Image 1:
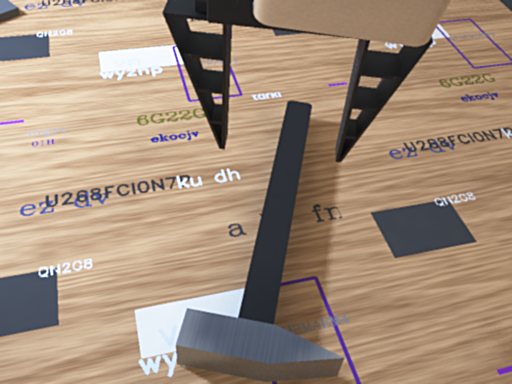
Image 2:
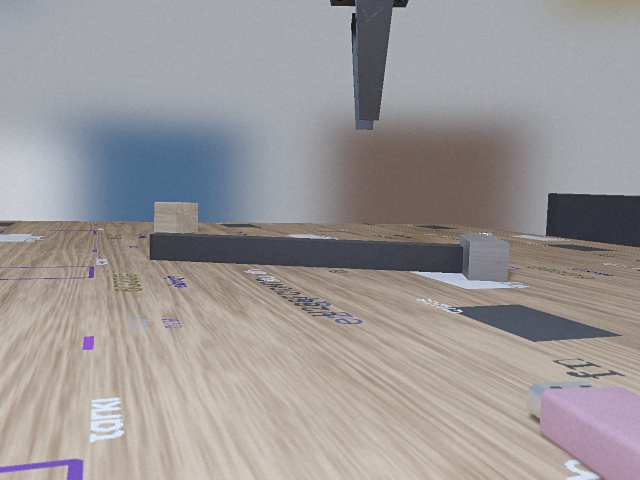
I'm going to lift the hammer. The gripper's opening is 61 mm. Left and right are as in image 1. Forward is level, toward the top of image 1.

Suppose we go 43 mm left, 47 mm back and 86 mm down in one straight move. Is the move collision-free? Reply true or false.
false
